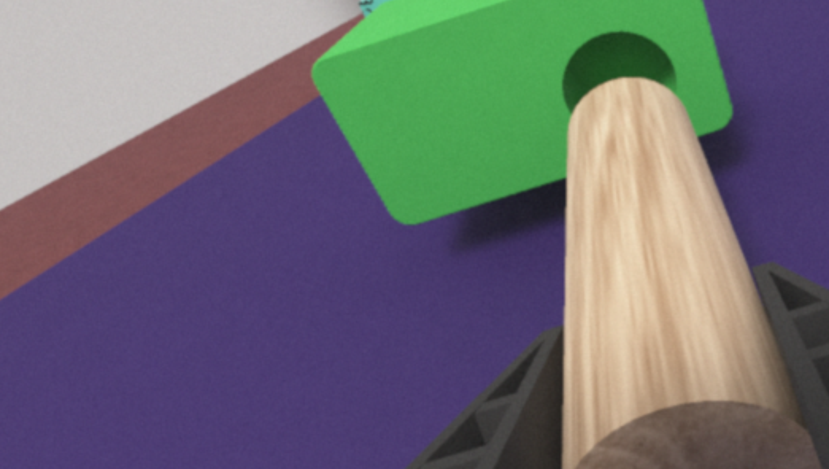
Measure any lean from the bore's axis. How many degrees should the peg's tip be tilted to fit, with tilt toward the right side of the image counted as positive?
1.7°

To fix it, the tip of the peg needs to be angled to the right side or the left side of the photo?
It needs to be angled to the right side.

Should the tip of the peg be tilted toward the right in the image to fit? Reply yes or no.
yes

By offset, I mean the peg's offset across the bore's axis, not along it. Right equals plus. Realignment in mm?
-1.1 mm

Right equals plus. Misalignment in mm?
1.1 mm

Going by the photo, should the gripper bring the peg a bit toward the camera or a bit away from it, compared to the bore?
A bit toward the camera, 4.9 mm.

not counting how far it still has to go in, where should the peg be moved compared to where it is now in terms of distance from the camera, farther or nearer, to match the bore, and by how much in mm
nearer, 4.9 mm
